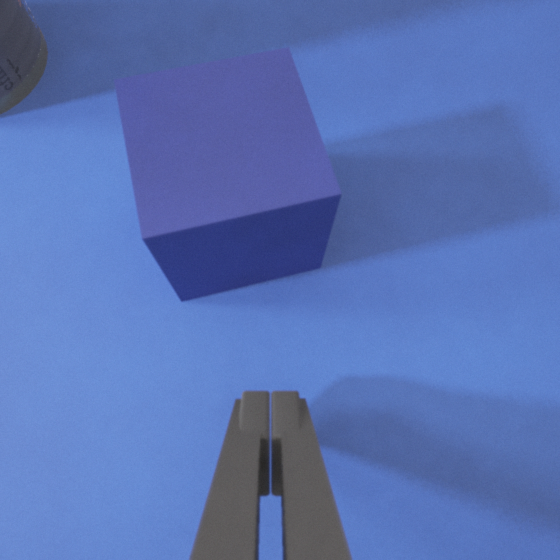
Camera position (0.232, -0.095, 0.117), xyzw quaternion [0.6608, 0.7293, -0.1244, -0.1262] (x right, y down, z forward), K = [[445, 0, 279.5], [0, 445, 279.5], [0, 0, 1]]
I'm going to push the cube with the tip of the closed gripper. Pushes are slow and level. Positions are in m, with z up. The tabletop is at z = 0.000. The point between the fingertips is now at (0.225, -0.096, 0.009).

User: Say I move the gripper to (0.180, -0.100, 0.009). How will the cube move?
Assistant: It slides, and turns counterclockwise by about 10° (seen from above).
